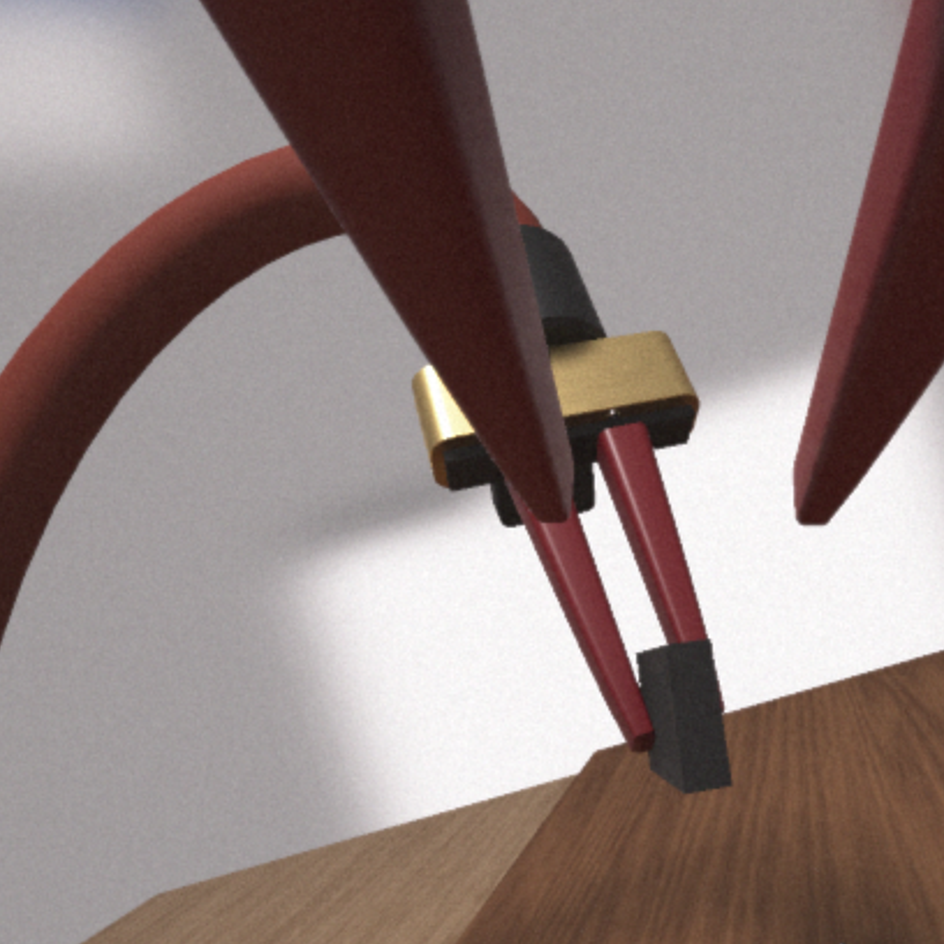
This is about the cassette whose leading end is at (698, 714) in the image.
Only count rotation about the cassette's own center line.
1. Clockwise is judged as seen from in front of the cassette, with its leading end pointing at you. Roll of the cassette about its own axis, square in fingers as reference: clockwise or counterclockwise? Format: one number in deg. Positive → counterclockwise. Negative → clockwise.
-8

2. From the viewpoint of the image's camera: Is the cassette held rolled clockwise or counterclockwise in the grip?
Clockwise
